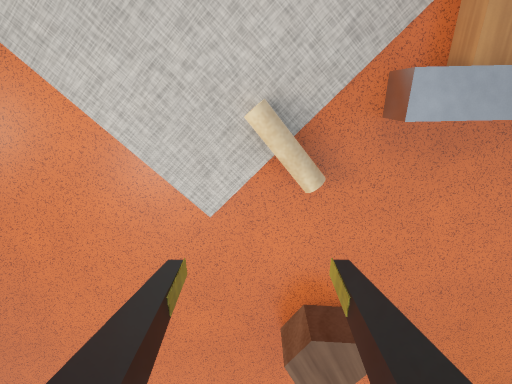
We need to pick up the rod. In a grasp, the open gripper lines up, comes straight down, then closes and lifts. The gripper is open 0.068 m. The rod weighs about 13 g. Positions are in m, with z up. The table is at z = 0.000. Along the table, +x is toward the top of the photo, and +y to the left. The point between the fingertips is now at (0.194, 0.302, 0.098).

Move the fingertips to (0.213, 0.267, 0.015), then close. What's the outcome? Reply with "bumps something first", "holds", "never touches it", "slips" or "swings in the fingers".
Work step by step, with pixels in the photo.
Open fingertips: (259, 174) and (350, 173)
Their height above the table: 0.015 m
Way in: clear.
The fingers overlap it by 0.004 m from their tips.
They meet a corner or a slope.
That's too steep for friction to hold.
Answer: slips
